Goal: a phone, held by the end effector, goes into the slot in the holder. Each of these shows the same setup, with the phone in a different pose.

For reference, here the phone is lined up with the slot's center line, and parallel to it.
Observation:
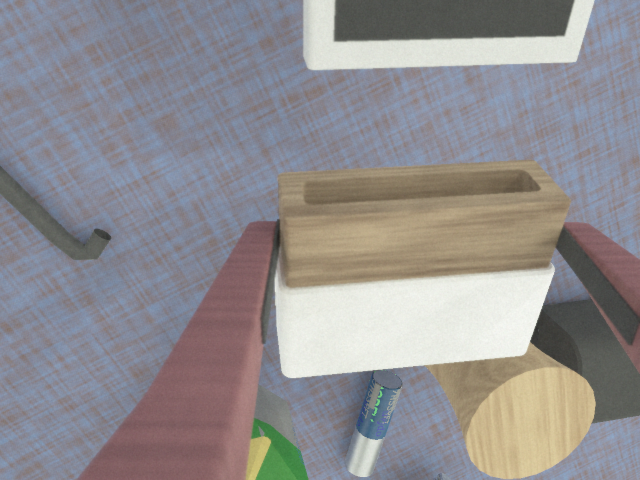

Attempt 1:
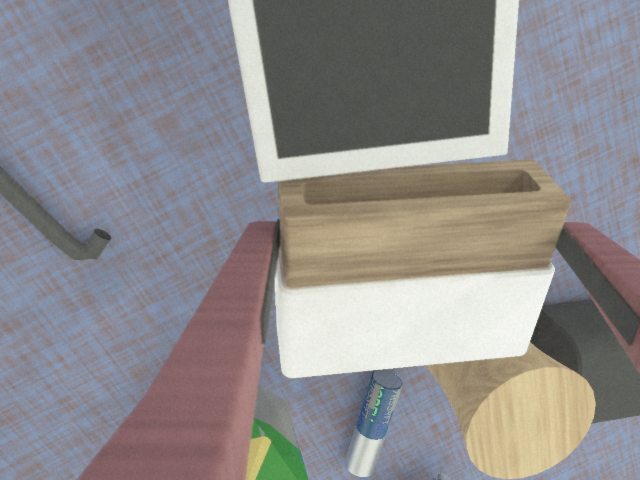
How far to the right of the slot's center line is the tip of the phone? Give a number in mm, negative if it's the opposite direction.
-9.4

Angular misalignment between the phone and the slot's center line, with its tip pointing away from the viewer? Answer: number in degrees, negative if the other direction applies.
-3
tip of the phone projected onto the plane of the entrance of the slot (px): (378, 184)

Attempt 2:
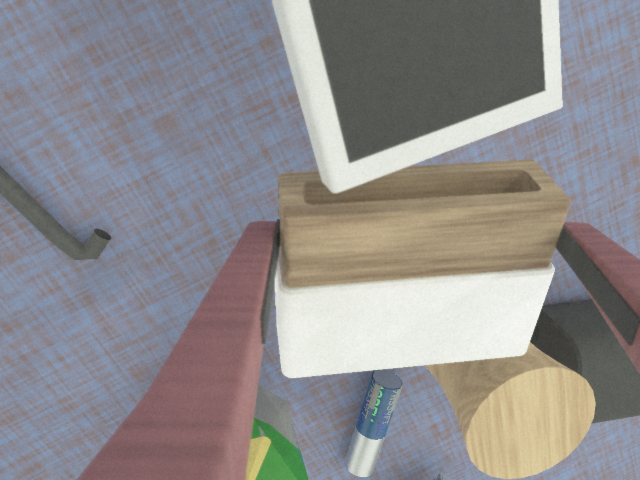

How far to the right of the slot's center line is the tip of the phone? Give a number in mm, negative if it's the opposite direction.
3.1

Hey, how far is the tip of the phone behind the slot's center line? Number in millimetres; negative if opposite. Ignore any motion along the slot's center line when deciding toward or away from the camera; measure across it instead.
-1.4

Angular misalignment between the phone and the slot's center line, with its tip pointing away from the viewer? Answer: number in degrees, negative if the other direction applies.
-3
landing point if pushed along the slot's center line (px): (434, 191)

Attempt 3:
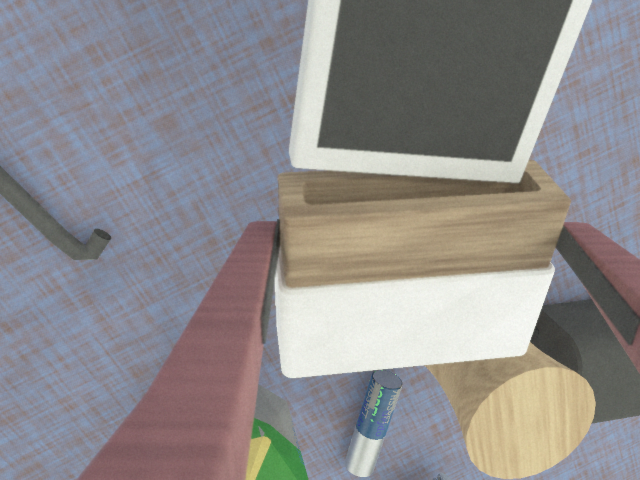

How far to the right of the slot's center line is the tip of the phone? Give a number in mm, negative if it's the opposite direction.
-3.9

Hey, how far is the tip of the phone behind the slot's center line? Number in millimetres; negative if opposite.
1.7

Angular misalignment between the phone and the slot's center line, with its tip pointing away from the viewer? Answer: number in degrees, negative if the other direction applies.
-4
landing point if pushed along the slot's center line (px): (404, 180)

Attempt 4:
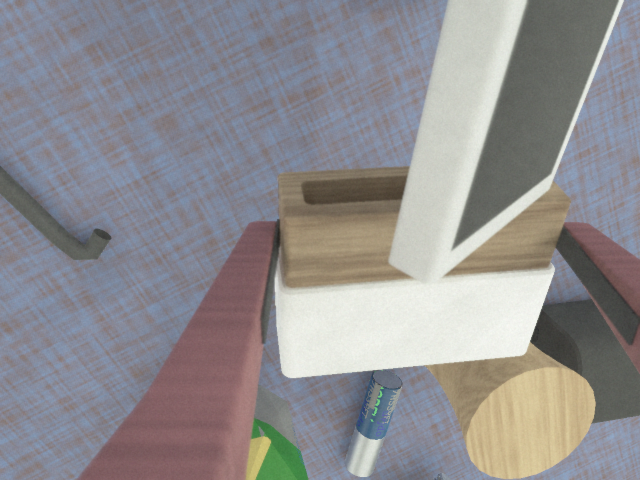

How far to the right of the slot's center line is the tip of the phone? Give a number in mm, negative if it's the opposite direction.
13.2

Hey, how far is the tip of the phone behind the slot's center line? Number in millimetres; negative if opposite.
-13.8

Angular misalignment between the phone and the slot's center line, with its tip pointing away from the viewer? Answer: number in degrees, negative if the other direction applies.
-4
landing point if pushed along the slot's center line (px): (477, 230)

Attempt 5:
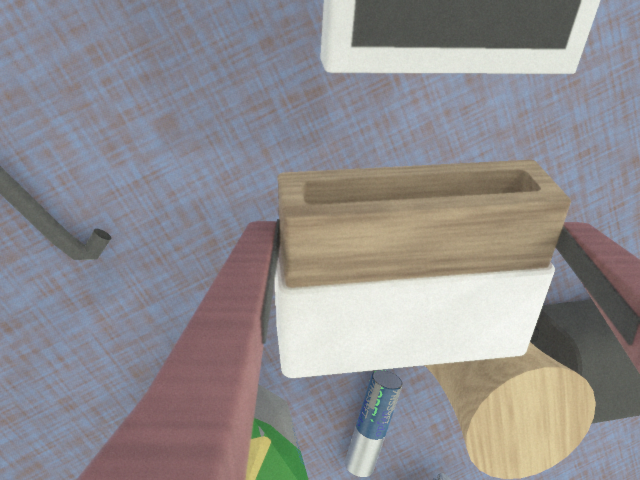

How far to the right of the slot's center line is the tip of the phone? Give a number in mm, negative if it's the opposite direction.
1.9

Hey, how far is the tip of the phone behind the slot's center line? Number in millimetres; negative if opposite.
6.7

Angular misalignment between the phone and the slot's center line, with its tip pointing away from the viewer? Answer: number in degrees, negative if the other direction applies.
1
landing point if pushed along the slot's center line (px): (431, 172)
